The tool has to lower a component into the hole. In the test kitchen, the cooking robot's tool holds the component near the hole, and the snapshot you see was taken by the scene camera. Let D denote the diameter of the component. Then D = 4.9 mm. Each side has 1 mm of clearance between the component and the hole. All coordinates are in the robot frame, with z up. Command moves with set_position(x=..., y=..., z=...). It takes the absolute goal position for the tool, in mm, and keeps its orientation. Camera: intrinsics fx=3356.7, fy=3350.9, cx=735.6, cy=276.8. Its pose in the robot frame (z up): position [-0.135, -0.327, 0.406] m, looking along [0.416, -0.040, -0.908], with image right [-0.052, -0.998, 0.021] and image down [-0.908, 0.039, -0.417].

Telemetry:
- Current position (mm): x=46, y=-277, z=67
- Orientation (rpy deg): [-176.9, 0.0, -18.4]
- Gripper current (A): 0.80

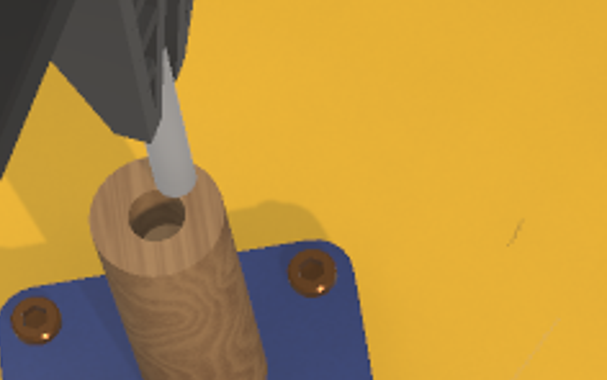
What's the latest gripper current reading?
0.80 A

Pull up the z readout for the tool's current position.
67

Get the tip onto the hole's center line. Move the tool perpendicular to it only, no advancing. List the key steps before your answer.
Now at x=46, y=-277, z=67
Move by x=-5, y=2, z=0
x: 46 - 5 = 41
y: -277 + 2 = -275
z: 67 + 0 = 67
Answer: set_position(x=41, y=-275, z=67)
